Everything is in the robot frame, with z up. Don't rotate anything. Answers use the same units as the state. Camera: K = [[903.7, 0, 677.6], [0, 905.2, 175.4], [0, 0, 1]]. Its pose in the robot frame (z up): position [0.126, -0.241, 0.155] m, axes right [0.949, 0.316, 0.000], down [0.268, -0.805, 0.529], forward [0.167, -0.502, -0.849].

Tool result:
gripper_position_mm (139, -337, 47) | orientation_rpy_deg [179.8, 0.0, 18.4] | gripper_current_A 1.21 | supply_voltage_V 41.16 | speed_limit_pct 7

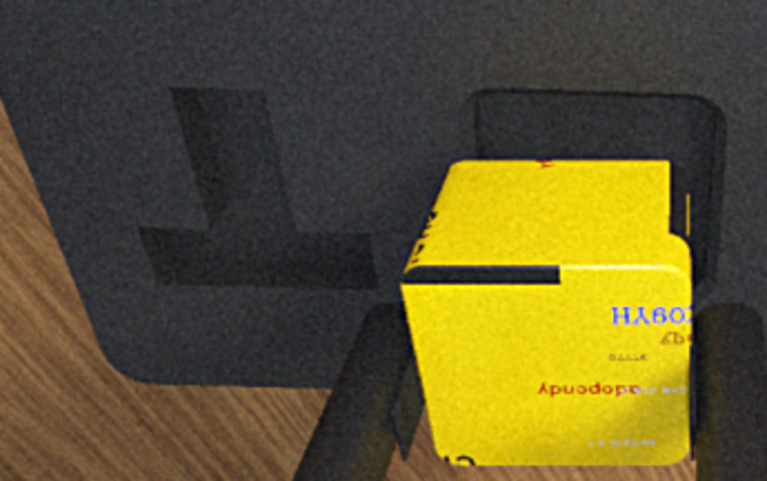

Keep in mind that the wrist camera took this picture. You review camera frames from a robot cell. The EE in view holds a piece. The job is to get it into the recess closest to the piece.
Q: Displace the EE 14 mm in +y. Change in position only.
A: (0, 14, 0)
